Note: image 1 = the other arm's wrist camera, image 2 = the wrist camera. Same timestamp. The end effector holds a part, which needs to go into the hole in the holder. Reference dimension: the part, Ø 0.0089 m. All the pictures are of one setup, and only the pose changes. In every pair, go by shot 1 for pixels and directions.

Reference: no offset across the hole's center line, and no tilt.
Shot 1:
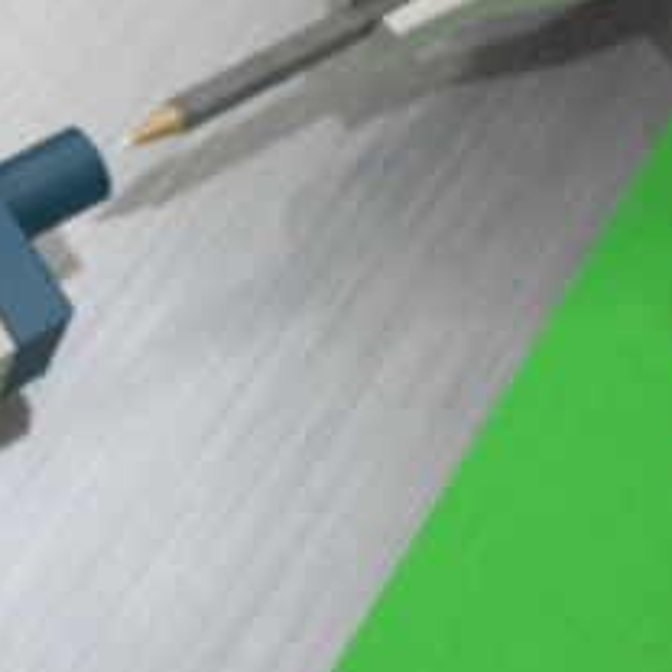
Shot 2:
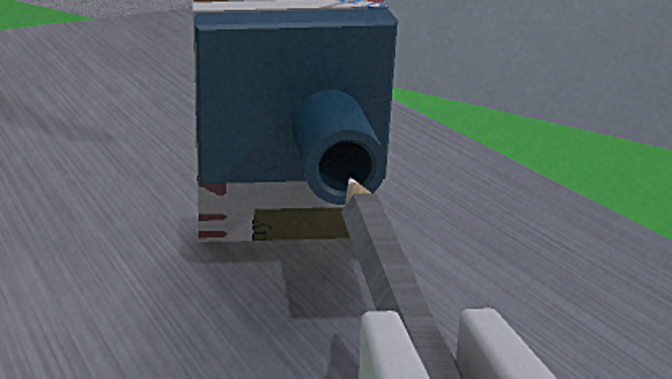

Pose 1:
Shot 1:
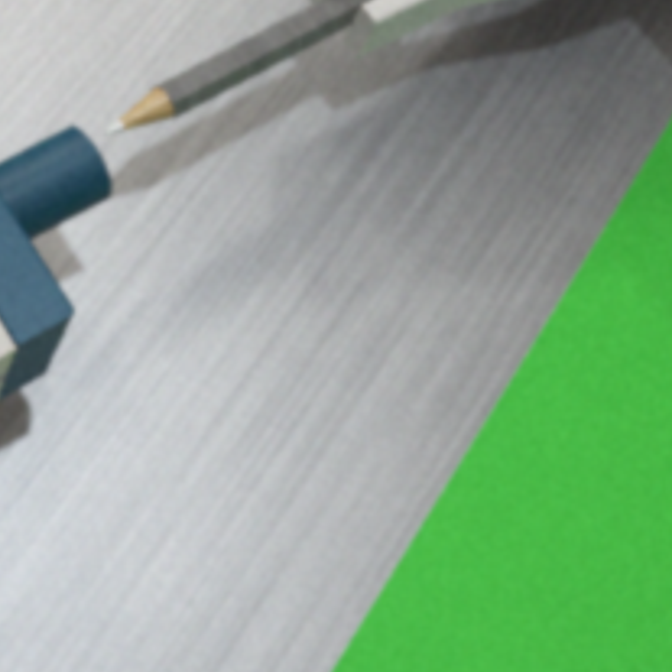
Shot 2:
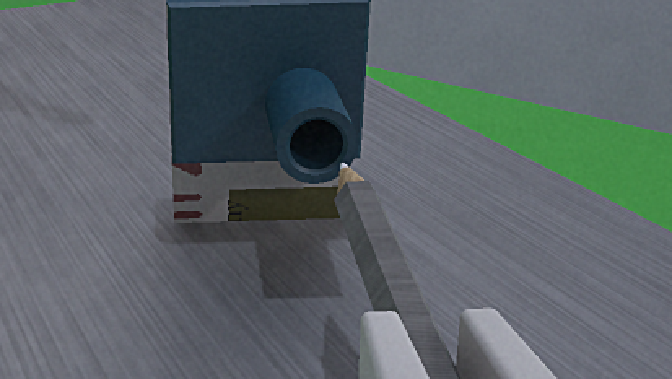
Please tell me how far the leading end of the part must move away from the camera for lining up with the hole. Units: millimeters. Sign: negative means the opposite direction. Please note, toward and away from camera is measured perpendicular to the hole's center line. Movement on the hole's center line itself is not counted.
-2
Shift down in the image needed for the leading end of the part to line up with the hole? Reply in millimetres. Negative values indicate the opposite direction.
4
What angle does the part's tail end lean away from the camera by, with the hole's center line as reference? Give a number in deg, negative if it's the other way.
3
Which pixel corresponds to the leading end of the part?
x=105, y=133
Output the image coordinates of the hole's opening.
x=88, y=162

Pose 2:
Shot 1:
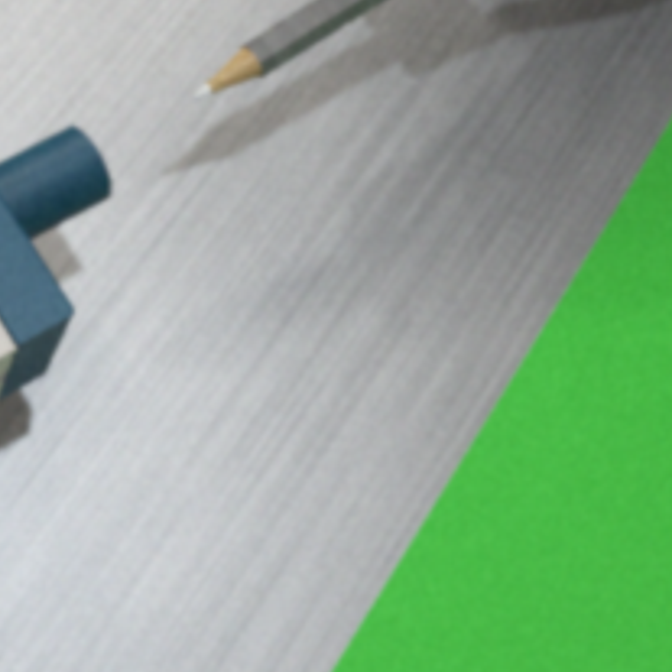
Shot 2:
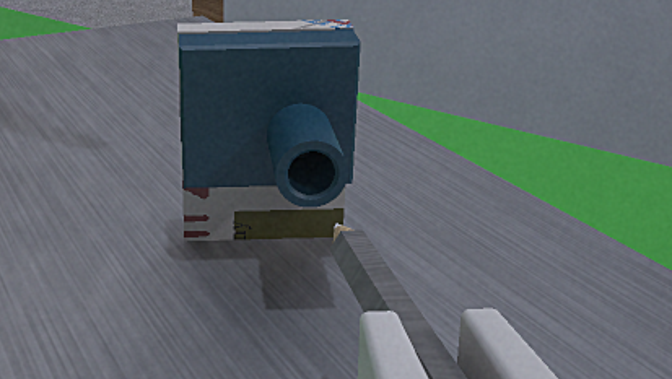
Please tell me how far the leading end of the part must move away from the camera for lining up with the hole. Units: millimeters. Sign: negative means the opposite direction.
0
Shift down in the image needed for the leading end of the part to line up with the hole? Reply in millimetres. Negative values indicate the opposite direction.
2
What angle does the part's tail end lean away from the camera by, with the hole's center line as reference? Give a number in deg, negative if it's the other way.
-8
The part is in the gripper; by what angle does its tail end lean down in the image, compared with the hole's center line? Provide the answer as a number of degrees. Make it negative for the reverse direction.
-4
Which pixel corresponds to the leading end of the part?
x=193, y=98
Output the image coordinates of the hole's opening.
x=88, y=162

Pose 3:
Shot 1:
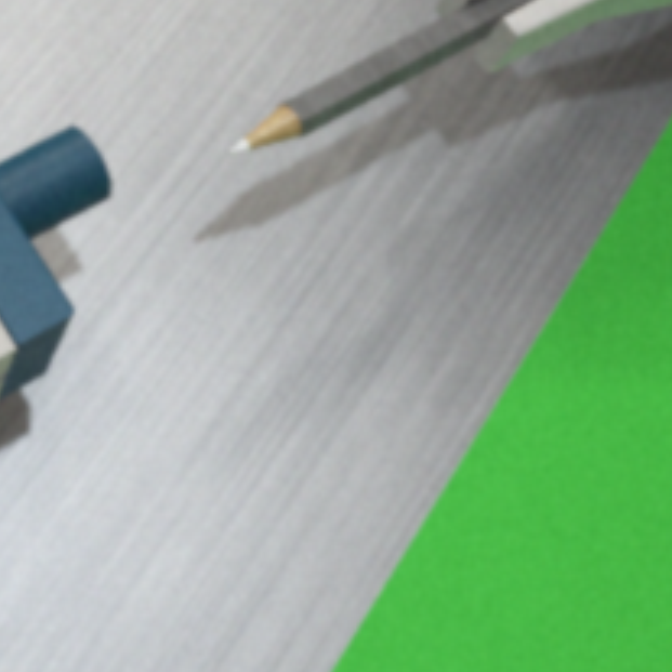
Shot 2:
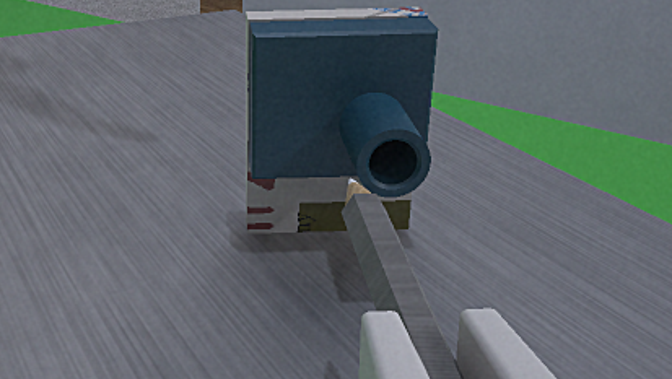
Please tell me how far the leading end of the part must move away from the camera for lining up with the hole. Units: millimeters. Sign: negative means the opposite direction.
11
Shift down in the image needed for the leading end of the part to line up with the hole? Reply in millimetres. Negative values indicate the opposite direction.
-12
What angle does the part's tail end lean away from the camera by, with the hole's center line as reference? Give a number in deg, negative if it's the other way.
0
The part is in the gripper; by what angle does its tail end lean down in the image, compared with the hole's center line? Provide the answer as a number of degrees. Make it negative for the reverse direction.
0
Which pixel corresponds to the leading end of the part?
x=230, y=153
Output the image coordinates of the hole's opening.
x=88, y=162
